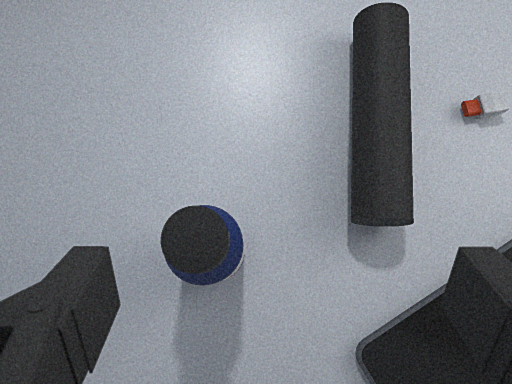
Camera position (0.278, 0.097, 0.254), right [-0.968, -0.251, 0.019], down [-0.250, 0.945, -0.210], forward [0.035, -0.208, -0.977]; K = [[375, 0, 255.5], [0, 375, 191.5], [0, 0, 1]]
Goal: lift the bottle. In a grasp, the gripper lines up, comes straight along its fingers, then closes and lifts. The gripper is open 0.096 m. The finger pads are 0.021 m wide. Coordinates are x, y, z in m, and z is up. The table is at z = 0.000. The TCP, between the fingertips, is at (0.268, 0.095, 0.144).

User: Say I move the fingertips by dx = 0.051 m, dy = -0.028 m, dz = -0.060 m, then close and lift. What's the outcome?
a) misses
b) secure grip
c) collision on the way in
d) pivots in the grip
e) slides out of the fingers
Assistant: b

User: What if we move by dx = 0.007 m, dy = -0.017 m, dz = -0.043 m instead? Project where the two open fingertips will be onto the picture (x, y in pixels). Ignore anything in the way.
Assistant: (149, 229) and (383, 230)

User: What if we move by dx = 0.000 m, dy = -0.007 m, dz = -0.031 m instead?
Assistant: (150, 257) and (408, 257)

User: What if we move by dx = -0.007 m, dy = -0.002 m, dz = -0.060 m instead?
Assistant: (178, 274) and (394, 274)

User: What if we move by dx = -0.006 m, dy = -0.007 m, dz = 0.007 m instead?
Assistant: (136, 255) and (487, 255)

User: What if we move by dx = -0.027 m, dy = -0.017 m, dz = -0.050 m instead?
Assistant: (230, 252) and (455, 253)

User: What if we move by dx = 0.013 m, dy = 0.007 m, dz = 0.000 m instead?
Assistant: (61, 290) and (399, 289)
